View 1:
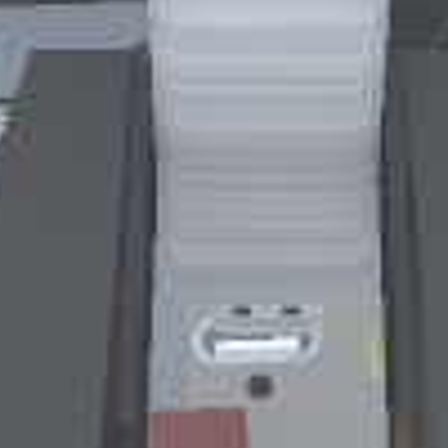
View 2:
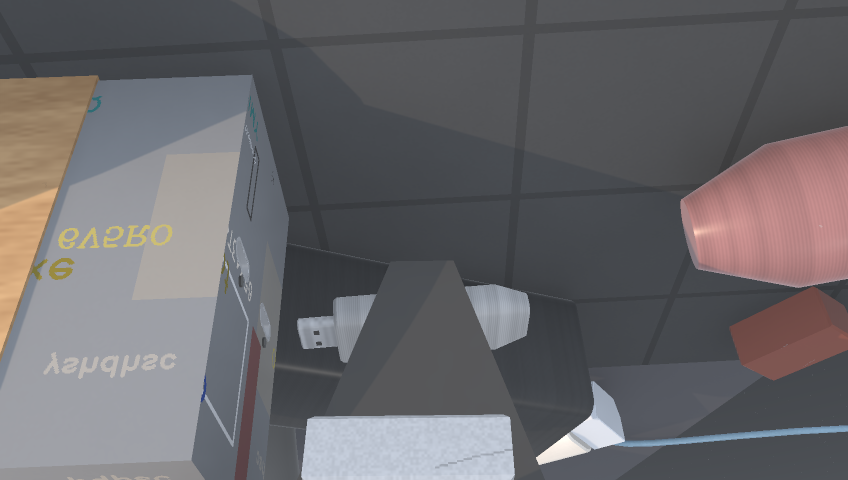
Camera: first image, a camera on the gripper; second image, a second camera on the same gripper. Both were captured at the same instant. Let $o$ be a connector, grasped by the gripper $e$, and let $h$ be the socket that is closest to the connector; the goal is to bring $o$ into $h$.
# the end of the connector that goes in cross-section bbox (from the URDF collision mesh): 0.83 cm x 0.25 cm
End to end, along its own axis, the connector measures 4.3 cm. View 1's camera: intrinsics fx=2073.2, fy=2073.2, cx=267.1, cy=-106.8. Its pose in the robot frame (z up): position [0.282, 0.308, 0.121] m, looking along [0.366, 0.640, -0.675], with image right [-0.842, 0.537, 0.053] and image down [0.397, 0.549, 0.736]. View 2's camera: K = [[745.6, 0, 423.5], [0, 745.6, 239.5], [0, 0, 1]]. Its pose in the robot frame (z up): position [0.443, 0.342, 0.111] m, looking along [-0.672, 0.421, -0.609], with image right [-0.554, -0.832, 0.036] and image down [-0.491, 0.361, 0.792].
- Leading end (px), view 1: (266, 322)
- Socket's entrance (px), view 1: (257, 339)
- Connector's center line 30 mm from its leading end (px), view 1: (268, 62)
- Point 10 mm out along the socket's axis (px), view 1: (256, 270)
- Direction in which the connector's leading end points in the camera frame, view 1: [0.00, 0.72, 0.70]
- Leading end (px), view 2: (300, 334)
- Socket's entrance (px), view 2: (265, 322)
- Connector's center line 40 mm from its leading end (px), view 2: (510, 316)
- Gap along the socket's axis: 7 mm
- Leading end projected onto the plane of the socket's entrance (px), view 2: (264, 335)
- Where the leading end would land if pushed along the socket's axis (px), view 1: (266, 367)
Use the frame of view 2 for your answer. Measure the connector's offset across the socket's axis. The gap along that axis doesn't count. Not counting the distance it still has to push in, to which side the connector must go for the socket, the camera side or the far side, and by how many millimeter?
To the far side, 1 mm.
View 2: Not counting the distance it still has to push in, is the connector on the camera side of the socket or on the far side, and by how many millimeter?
On the camera side, 1 mm.
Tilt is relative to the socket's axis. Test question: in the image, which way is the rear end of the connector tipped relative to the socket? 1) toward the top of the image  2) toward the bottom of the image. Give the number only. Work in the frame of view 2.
1
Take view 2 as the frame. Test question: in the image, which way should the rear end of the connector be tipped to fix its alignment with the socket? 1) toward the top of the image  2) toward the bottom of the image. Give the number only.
2
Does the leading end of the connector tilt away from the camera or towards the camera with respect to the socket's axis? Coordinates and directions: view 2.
Towards
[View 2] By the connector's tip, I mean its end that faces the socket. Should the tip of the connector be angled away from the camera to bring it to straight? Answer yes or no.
yes
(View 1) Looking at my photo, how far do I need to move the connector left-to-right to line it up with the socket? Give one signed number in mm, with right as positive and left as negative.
-1 mm
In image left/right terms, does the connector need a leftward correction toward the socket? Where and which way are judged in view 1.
Yes
